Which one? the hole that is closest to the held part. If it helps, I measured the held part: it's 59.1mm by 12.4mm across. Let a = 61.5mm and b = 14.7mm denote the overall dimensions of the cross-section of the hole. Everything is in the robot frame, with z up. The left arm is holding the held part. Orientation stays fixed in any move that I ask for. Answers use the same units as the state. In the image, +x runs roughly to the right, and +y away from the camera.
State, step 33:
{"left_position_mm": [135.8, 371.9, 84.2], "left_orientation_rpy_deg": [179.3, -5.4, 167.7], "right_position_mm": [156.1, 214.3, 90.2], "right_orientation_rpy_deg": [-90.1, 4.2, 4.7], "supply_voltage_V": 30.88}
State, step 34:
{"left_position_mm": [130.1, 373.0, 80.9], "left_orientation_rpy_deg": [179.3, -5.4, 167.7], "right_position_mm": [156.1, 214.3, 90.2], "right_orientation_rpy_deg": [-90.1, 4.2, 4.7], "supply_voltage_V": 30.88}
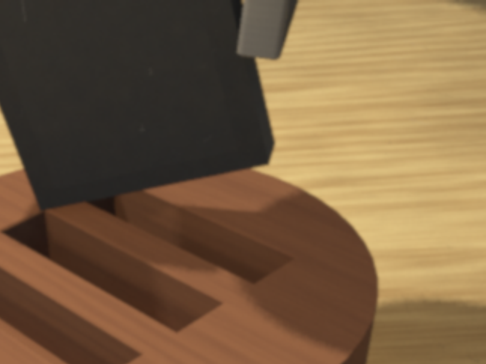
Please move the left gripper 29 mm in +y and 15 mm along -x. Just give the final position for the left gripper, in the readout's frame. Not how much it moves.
[115.1, 402.0, 80.9]

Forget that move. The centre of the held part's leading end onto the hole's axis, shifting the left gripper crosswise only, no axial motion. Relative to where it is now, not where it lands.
[5.5, -5.5, 0.0]

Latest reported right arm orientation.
[-90.1, 4.2, 4.7]

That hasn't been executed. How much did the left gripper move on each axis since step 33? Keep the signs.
[-5.7, 1.1, -3.3]
